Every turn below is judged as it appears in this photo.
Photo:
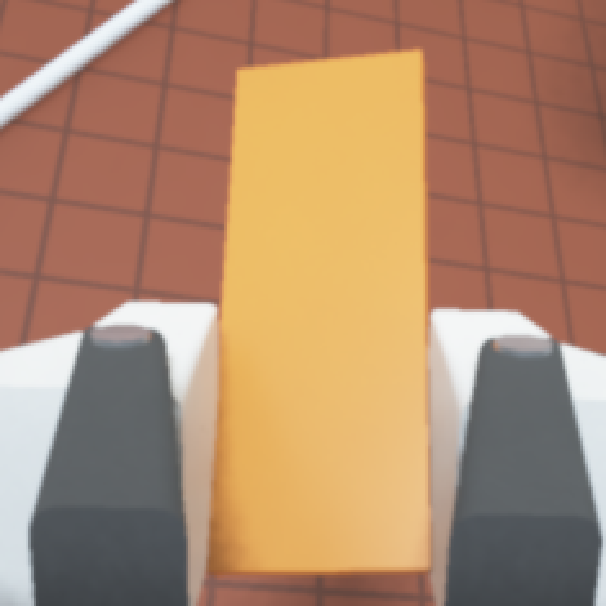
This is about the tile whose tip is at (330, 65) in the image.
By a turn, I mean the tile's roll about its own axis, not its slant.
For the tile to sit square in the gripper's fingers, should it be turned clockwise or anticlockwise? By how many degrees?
clockwise, 13 deg
